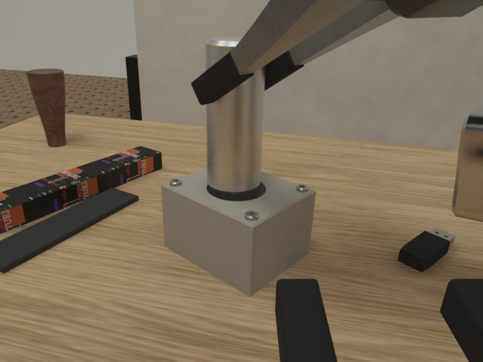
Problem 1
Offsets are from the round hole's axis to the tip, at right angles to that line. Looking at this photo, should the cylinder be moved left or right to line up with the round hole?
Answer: It should be moved right.
